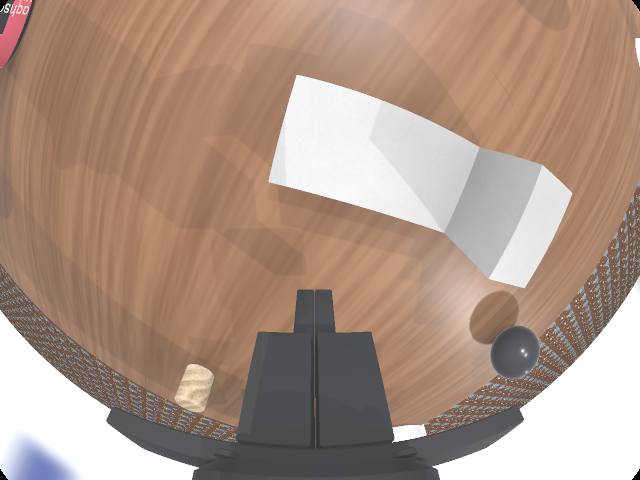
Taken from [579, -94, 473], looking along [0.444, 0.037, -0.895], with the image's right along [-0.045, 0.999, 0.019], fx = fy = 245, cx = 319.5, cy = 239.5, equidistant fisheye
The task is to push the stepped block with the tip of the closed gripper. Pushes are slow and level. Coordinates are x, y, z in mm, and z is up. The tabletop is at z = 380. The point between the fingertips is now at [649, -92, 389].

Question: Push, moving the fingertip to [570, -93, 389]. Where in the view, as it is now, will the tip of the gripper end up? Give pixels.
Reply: [321, 98]

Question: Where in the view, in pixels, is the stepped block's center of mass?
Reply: [433, 177]

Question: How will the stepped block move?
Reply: It slides, and turns clockwise by about 35° (seen from above).

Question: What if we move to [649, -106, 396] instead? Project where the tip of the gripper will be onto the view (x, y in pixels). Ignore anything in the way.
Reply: [282, 305]

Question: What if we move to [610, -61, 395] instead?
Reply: [404, 221]

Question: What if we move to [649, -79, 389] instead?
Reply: [344, 296]

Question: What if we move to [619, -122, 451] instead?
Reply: [165, 367]
